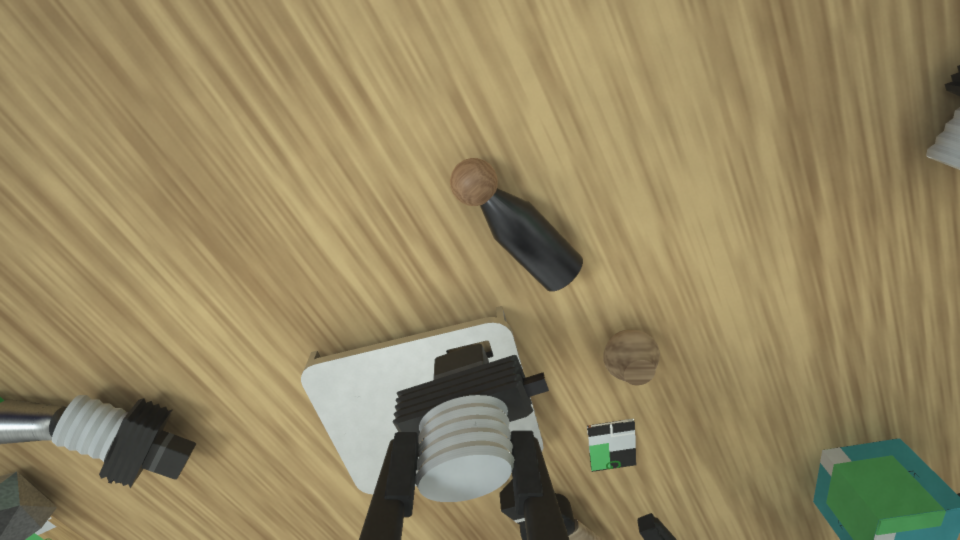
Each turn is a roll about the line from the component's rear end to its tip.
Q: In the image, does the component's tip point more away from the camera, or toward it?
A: away
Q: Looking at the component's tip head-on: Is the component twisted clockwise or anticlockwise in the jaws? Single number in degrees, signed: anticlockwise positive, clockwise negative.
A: -20.3
